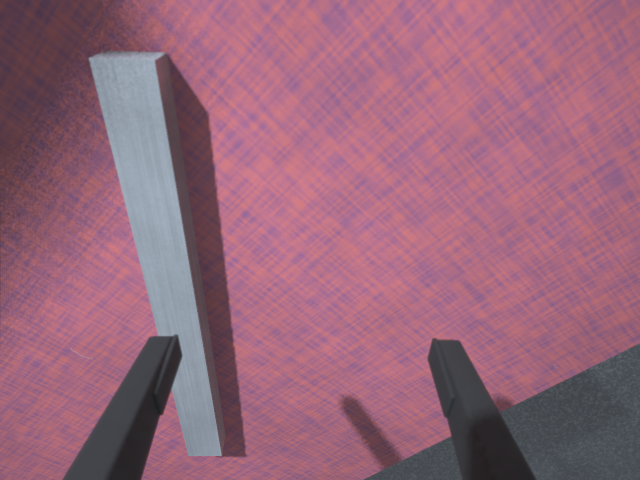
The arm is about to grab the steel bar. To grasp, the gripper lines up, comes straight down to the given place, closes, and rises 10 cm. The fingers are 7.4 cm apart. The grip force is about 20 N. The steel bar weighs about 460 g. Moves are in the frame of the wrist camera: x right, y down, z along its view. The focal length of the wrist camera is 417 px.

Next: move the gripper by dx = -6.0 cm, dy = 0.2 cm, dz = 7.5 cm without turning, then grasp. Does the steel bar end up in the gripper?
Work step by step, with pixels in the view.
Open fingertips: (105, 309) and (262, 311)
Their height above the table: 0.5 cm
Way in: clear.
The fingers overlap it by 0.8 cm from their tips.
Width at the pads: 1.9 cm
Once gripped, the pads press on it head-on.
Weight: about 460 g
Center of mass: (180, 311), 0.1 cm horizontally from the middle of where it's gripped
The pads can hold that.
Answer: Yes
